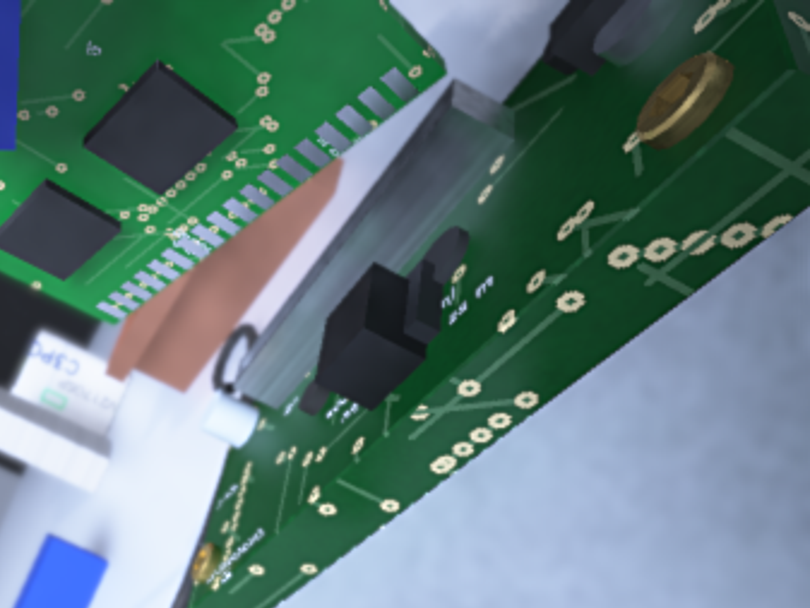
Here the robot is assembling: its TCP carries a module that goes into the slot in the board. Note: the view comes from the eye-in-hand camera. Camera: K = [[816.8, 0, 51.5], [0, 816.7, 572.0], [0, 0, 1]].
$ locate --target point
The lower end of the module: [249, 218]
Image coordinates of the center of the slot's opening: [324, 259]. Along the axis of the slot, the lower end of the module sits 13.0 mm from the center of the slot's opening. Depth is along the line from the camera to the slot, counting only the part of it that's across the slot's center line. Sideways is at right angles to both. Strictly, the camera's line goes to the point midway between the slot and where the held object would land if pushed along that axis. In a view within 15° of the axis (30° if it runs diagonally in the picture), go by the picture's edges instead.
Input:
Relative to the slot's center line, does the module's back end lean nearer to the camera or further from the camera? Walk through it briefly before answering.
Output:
If it were straight, the module would be seen about 82° from end-on
It's seen about 53° from end-on
Its back end leans 82 - 53 = 29° nearer to the camera, so its leading end points further from the camera
Answer: nearer
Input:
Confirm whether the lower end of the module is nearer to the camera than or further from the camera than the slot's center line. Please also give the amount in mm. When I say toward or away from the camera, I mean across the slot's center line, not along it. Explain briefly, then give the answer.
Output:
Leading end at [249, 218], slot at [324, 259]
Gap along the axis ≈ 13.0 mm
Pushed straight in, it lands at [368, 279]
Its miss has a component of 48.0 px nearer to the camera
Scale that way ≈ 2.36 px/mm
Offset = 48.0 / 2.36 = 20.3 mm
Answer: nearer, 20.3 mm
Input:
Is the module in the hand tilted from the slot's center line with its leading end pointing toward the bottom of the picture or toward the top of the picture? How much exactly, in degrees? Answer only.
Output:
down, 4°
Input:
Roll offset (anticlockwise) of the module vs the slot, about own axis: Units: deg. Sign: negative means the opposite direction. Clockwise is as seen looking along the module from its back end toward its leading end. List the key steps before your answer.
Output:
Across its leading end, its midline runs from [115, 320] to [446, 68]
Matched to the slot, that would run from [116, 330] to [443, 56]
So it's rolled about 4° clockwise
Answer: -4
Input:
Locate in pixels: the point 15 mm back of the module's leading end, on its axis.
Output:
[131, 139]
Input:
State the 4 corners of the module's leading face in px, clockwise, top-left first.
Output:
[115, 314], [444, 60], [448, 76], [115, 326]
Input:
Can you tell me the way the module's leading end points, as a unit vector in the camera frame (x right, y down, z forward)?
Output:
[0.80, 0.20, 0.57]
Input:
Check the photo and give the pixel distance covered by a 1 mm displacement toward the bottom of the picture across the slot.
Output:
9.4
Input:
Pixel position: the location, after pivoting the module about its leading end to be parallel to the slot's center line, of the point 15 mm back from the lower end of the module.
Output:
[107, 144]
